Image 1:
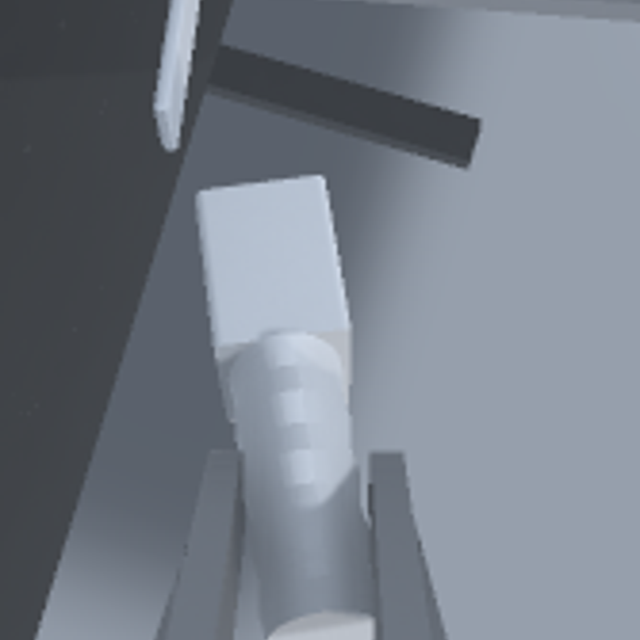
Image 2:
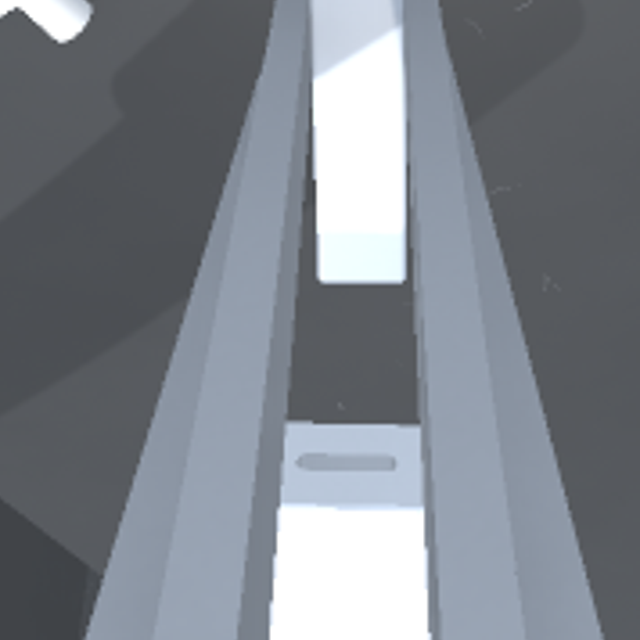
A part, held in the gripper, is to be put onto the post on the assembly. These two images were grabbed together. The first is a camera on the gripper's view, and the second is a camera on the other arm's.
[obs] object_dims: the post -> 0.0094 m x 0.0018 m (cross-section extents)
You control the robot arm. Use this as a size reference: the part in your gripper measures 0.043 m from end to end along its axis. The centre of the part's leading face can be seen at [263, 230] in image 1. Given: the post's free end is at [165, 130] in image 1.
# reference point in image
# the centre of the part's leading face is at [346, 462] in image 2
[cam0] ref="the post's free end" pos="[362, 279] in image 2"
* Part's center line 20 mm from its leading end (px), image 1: [289, 405]
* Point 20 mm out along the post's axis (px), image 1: [139, 293]
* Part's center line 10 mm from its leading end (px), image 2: [346, 551]
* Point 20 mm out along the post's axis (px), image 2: [364, 418]
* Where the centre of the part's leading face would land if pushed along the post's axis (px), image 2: [344, 369]
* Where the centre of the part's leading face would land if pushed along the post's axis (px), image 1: [275, 130]

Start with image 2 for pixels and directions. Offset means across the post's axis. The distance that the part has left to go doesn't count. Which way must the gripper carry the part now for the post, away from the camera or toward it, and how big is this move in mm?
Away from the camera, 12.3 mm.

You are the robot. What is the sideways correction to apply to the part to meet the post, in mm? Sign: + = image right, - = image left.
+2.0 mm

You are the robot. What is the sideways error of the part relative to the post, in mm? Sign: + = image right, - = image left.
-2.0 mm

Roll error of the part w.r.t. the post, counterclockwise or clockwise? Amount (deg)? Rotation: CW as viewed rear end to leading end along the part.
0°

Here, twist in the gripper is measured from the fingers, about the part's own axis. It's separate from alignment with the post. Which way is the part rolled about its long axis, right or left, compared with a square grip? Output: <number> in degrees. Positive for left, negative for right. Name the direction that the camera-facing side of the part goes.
0

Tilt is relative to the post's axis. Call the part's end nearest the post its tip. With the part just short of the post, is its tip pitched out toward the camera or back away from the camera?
Back away from the camera
